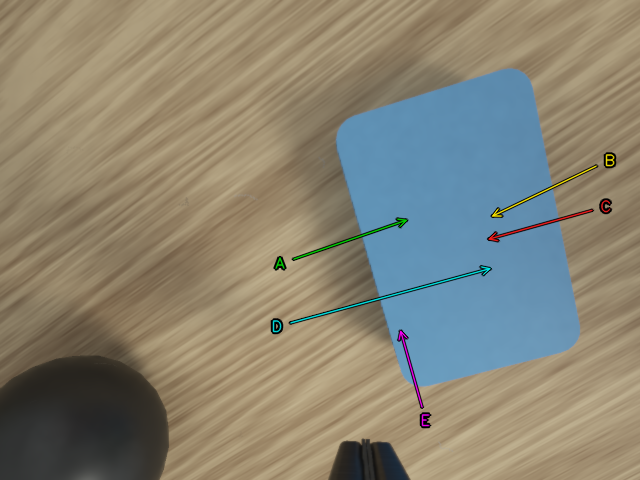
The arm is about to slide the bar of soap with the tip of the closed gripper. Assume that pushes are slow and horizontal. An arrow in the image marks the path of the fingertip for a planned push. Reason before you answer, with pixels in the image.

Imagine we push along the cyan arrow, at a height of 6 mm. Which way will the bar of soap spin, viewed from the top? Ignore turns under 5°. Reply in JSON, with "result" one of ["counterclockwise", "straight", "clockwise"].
Center of mass: (450, 232)
Path: (290, 322) to (489, 268)
Looking along the push, its line passes 19 mm right of the center of mass.
Pushing on the right turns it counterclockwise.
Answer: {"result": "counterclockwise"}
